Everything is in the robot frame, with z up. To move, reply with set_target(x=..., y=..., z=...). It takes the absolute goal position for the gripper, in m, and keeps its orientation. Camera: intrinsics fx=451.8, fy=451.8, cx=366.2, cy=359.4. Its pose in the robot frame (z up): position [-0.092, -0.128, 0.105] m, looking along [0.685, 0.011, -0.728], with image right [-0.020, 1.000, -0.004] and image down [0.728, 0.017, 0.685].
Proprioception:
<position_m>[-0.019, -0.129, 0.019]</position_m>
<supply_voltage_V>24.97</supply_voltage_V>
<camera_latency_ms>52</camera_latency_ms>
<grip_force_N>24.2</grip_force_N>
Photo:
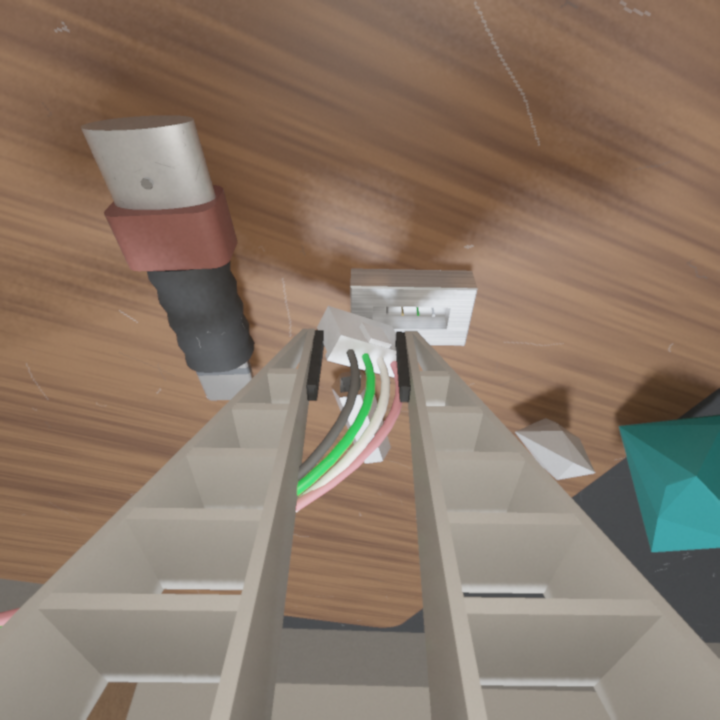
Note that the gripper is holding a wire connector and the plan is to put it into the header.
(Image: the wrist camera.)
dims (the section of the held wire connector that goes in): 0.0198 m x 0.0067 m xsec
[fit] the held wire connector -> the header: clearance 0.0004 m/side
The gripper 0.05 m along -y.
set_target(x=-0.019, y=-0.179, z=0.019)
